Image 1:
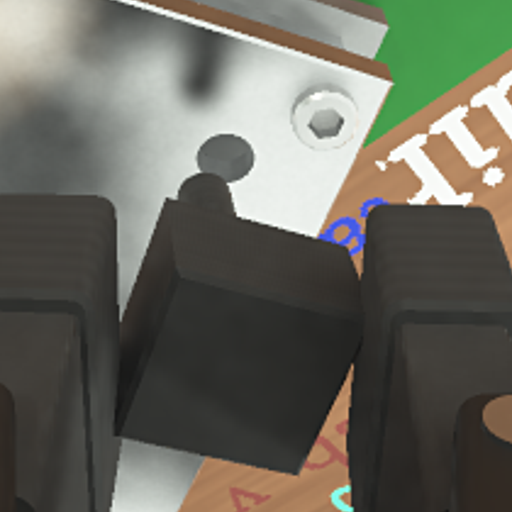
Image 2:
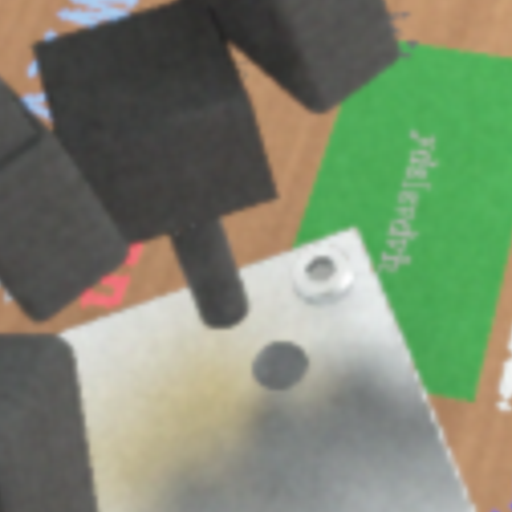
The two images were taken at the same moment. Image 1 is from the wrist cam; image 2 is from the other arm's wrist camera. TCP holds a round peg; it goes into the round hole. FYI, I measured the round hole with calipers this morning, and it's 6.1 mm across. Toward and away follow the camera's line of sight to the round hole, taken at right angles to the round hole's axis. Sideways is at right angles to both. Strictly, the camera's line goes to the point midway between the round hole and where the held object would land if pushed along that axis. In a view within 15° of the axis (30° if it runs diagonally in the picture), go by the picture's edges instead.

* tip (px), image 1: (204, 196)
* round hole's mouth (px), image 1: (225, 158)
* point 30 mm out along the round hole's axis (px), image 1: (235, 344)
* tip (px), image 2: (224, 309)
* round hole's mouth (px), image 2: (280, 365)
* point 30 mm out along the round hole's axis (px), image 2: (212, 195)
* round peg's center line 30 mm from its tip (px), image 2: (138, 74)
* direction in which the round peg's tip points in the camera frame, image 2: [0.10, 0.60, 0.80]
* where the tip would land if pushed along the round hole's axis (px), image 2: (248, 364)
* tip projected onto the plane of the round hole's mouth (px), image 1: (202, 138)
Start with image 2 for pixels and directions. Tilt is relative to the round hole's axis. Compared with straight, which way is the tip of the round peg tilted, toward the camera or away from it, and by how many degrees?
Toward the camera, 8°
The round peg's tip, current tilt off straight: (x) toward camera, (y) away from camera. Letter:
x
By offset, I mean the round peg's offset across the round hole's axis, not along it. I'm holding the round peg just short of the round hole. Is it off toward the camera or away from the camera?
It's off away from the camera.
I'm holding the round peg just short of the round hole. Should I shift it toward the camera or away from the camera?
I should shift it toward the camera.
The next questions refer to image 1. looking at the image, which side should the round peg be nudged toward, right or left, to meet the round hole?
right
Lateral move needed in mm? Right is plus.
2.3 mm
